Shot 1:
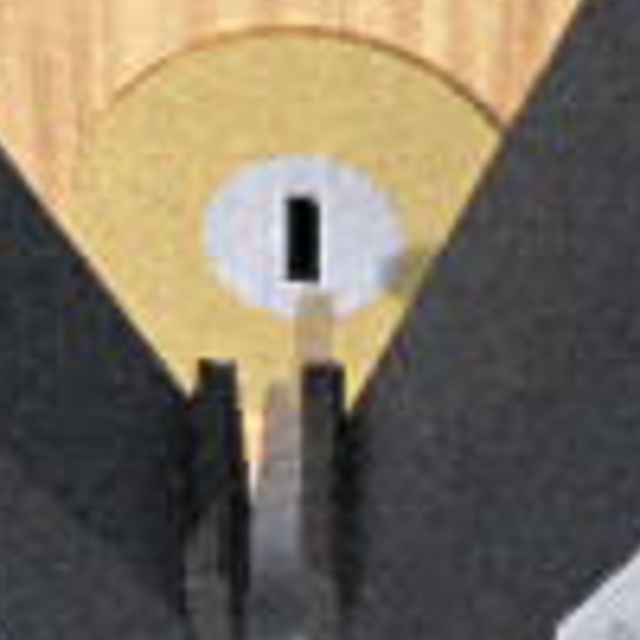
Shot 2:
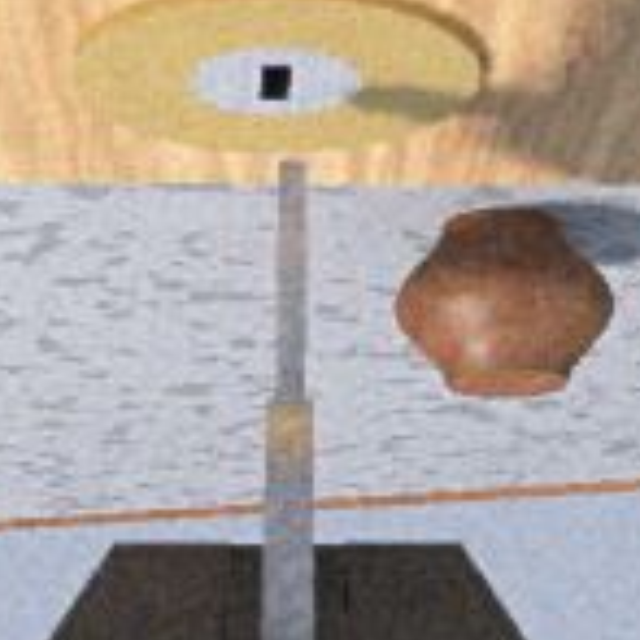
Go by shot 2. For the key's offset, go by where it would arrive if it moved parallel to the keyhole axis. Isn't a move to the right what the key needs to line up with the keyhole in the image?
No
